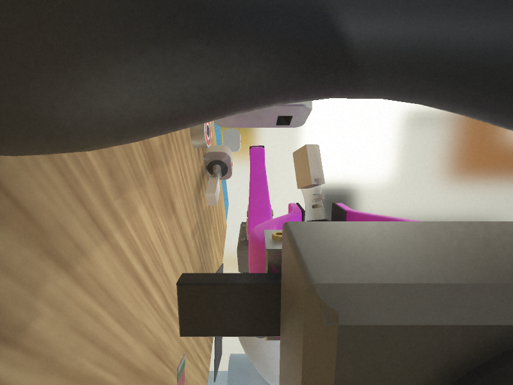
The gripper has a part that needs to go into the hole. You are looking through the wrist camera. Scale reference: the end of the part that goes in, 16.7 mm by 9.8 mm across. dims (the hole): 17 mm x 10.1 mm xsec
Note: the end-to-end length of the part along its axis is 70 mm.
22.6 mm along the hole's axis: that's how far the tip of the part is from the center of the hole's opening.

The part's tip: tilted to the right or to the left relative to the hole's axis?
left

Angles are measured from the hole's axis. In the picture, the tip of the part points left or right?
left

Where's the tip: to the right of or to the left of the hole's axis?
right

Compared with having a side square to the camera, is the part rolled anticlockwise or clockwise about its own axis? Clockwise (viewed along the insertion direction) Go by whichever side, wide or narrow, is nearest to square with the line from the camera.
clockwise

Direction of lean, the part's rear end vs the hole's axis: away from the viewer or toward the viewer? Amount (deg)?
1° toward

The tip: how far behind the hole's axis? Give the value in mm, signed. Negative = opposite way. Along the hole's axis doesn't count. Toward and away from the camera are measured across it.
-7.1

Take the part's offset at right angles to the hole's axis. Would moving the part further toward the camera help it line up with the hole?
No

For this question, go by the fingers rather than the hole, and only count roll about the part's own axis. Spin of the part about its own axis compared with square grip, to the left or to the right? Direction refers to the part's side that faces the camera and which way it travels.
right

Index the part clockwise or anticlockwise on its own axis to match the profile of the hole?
anticlockwise

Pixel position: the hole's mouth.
[284, 120]

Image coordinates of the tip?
[305, 148]

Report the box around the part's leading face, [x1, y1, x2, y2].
[293, 144, 318, 152]

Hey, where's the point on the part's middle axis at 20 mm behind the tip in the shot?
[309, 178]

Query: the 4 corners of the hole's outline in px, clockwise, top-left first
[278, 115], [293, 115], [289, 125], [275, 125]

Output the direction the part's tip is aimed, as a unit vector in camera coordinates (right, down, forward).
[-0.11, -0.99, 0.13]

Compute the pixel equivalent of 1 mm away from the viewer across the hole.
0.6

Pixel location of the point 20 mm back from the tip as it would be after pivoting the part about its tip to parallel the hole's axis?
[305, 178]

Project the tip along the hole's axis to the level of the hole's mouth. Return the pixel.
[304, 115]

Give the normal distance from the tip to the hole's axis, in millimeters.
15.7
